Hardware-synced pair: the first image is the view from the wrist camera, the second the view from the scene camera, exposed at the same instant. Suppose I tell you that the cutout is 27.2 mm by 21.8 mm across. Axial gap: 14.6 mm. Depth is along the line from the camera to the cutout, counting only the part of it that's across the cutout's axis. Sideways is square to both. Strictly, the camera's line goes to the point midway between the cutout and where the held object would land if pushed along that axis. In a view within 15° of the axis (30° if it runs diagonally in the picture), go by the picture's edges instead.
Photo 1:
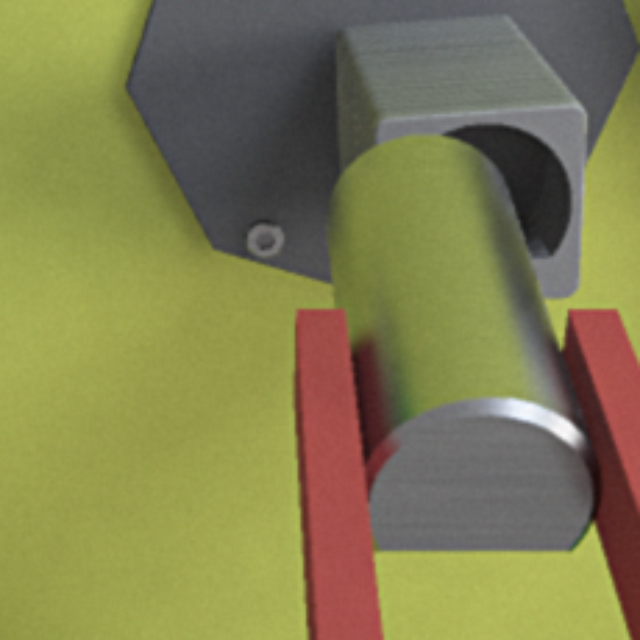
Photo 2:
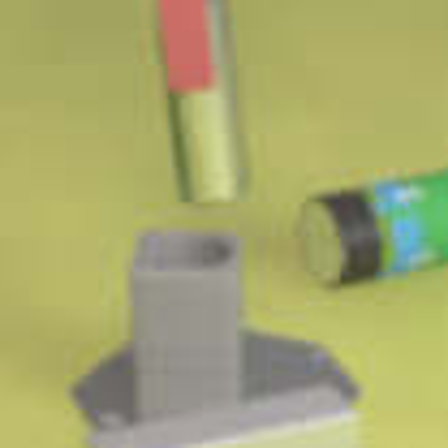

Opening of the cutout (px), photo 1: [480, 212]
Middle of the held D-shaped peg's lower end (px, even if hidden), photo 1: [417, 214]
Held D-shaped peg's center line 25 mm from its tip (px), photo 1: [438, 311]
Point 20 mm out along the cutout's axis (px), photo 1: [509, 268]
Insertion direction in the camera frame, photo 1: [-0.05, -0.45, 0.89]
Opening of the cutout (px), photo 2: [186, 251]
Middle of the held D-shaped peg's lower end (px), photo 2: [209, 191]
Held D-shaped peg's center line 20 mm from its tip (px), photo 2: [201, 128]
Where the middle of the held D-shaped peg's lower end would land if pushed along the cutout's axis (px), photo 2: [211, 236]
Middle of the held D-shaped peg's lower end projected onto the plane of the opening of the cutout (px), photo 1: [401, 176]

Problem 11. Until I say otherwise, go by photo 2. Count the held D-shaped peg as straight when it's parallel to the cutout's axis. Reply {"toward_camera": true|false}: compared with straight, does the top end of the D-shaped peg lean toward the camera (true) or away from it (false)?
{"toward_camera": false}

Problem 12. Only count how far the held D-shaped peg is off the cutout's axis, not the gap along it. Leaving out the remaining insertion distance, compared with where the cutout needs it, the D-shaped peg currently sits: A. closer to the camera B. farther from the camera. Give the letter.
B

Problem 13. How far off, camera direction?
11 mm too far from the camera.

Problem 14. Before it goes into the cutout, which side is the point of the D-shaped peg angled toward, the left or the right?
It's angled toward the right.

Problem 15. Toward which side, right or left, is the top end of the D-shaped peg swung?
left

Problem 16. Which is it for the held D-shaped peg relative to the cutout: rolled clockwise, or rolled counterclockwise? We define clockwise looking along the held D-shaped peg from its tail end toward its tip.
Clockwise

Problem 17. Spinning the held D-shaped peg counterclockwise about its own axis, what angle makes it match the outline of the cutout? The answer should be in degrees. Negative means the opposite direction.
+3
